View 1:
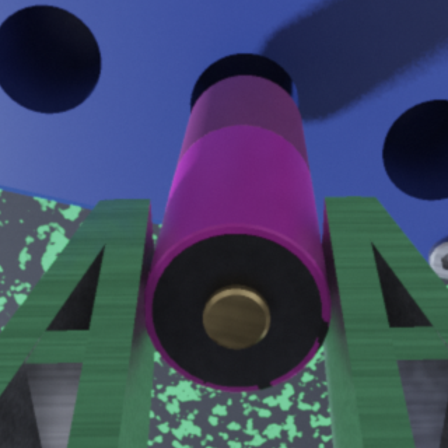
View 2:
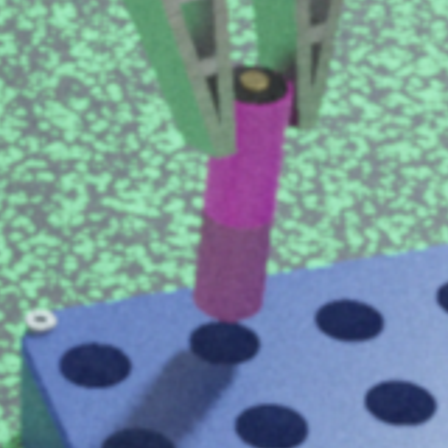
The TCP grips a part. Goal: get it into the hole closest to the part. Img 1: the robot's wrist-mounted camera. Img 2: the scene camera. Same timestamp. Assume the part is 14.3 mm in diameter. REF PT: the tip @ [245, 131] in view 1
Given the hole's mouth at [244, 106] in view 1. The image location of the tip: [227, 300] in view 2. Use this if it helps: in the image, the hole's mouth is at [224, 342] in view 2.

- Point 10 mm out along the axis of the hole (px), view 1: [245, 129]
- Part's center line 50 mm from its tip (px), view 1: [236, 313]
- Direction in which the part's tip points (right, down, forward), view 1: [0.03, -0.35, 0.94]
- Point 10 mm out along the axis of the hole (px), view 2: [227, 303]
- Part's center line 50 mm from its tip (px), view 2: [254, 84]
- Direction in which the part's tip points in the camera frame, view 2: [-0.12, 0.70, 0.71]
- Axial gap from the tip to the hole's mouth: 11 mm
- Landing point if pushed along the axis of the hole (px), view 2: [224, 342]
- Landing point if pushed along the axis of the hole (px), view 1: [244, 106]
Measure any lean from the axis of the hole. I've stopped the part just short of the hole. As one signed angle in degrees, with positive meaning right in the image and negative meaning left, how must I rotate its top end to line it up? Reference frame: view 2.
-2°
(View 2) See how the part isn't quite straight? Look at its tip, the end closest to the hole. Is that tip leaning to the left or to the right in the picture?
Left
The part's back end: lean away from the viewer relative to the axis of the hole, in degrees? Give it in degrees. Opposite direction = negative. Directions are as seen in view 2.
-1
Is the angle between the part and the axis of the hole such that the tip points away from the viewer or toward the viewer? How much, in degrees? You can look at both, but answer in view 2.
Away, 1 degree
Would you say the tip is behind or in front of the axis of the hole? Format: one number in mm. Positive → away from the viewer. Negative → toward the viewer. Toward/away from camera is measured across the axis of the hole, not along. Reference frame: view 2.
0
